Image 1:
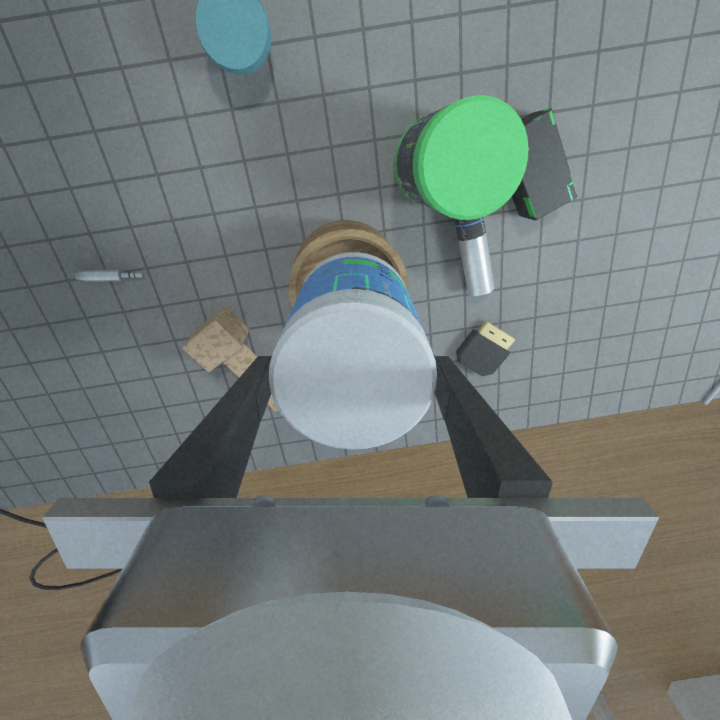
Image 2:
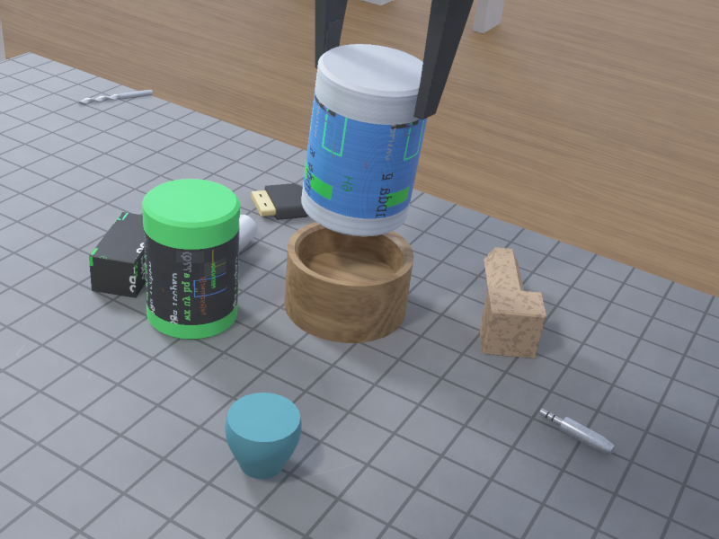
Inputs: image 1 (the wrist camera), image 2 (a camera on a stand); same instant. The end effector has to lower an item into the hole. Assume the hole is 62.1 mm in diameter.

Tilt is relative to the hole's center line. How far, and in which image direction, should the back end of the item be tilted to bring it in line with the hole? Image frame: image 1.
4° to the right
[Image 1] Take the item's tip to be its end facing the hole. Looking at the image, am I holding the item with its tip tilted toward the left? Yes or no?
No
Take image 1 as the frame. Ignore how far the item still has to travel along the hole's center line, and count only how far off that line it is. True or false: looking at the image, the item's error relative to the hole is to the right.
True
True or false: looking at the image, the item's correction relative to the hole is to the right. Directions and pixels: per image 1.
False
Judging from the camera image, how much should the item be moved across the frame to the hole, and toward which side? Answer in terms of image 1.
1.0 mm toward the left
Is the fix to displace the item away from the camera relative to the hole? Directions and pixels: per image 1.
No
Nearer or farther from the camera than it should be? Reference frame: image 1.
farther
